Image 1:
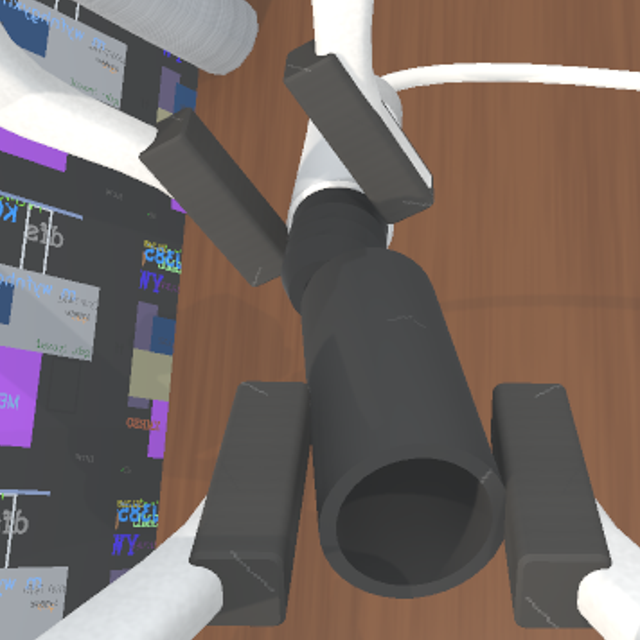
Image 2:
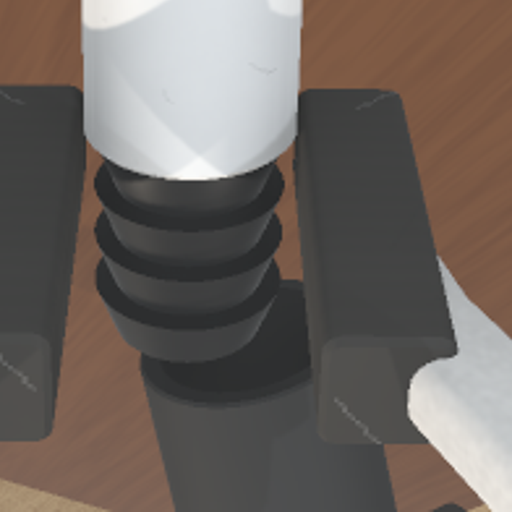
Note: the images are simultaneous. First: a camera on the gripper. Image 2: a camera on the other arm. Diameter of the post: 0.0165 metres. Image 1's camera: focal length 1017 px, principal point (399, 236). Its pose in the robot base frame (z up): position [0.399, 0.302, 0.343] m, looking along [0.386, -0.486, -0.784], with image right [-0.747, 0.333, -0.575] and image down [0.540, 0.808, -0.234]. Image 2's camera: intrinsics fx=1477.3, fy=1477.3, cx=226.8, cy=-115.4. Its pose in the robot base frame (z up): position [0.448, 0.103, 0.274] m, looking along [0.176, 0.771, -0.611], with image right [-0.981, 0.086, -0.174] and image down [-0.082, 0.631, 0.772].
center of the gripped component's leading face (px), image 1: (368, 308)
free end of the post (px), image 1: (330, 294)
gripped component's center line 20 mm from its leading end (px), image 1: (383, 377)
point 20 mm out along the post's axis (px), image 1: (317, 380)
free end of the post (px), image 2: (187, 317)
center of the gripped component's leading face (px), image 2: (247, 336)
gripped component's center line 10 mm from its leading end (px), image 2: (268, 430)
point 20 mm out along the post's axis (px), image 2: (184, 500)
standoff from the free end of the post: 3.9 mm
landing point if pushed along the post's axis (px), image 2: (248, 300)
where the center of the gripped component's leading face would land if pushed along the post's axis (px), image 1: (370, 293)
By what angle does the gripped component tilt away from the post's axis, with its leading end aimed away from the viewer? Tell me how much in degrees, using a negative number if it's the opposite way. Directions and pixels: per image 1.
11
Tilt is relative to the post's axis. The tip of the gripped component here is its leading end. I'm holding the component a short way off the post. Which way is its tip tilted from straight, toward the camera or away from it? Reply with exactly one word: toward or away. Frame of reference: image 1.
away
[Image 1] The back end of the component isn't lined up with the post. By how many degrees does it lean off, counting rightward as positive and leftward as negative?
+8°
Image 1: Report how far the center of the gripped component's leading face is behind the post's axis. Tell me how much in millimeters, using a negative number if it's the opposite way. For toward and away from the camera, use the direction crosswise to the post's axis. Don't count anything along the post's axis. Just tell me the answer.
-1.2
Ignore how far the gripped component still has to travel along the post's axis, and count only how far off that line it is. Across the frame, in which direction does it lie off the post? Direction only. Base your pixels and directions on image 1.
right
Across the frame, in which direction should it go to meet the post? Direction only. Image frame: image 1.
left
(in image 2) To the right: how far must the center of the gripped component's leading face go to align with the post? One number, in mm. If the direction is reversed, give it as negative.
-5.5
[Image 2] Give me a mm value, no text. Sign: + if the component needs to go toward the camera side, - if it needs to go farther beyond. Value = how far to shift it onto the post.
2.9
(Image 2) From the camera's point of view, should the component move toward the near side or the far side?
Toward the near side.
